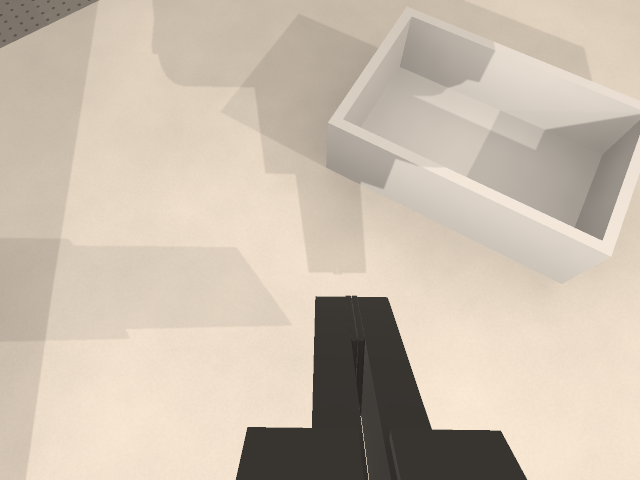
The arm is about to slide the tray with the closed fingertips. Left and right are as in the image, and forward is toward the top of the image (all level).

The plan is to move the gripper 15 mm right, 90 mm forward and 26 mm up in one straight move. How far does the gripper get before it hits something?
All the way
